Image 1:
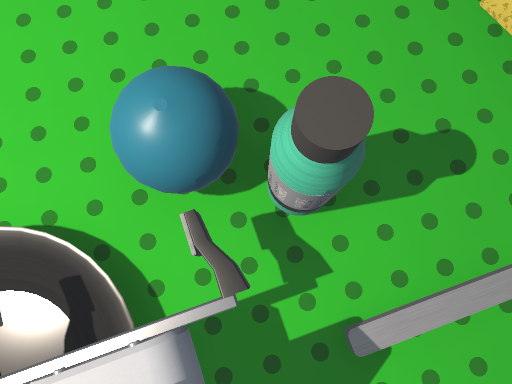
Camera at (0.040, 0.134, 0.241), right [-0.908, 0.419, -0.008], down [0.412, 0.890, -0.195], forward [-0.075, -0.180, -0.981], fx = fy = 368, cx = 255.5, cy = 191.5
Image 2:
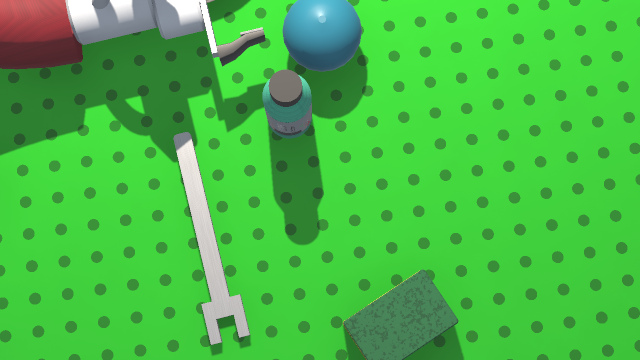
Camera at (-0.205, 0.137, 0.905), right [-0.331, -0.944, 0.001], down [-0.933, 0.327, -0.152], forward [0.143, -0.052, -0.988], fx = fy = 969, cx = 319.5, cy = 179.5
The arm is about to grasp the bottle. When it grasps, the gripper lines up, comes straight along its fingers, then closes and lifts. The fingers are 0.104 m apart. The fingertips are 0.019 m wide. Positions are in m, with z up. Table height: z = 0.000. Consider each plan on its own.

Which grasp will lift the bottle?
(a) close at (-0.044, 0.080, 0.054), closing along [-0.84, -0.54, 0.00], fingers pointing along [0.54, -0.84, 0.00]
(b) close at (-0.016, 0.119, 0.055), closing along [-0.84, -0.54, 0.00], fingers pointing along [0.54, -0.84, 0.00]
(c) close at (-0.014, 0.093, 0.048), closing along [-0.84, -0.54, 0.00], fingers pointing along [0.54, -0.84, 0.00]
(c)
